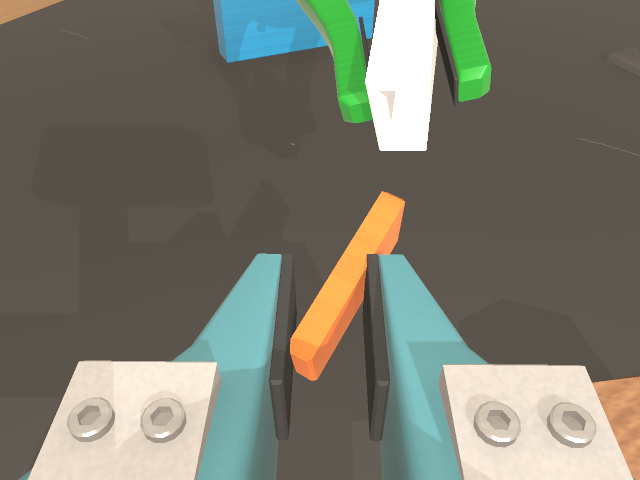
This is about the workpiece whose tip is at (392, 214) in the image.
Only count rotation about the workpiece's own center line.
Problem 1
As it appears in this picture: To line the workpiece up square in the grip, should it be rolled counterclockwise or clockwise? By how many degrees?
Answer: Clockwise, 2 degrees
